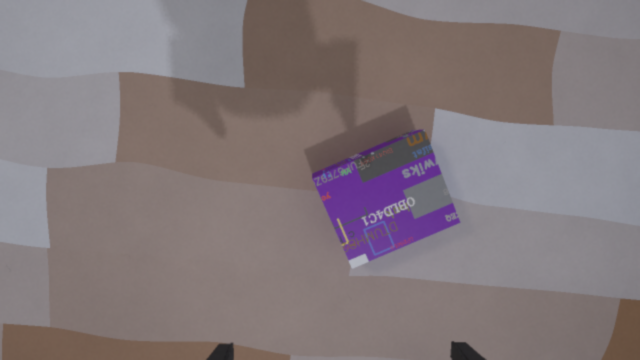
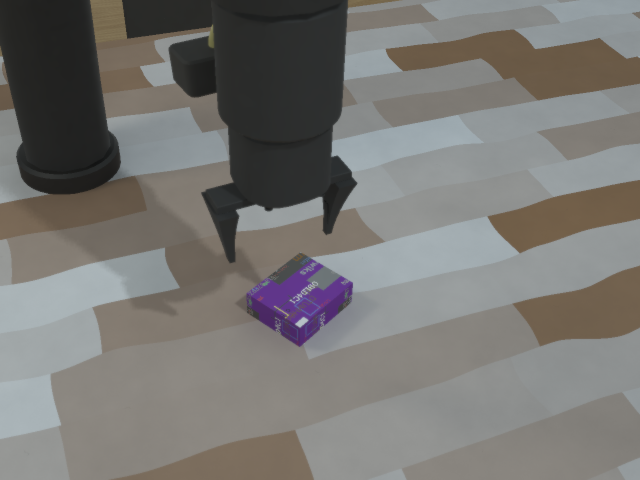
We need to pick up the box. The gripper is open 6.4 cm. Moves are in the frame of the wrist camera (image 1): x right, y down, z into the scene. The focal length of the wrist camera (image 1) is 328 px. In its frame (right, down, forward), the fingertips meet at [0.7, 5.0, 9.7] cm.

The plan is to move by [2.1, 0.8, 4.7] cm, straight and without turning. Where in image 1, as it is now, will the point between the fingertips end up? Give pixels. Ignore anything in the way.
[382, 311]

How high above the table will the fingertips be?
5.1 cm

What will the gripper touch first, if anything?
Nothing

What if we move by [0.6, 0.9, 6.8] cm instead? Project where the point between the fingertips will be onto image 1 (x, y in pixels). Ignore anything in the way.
[345, 298]

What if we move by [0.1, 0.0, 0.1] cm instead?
[346, 348]
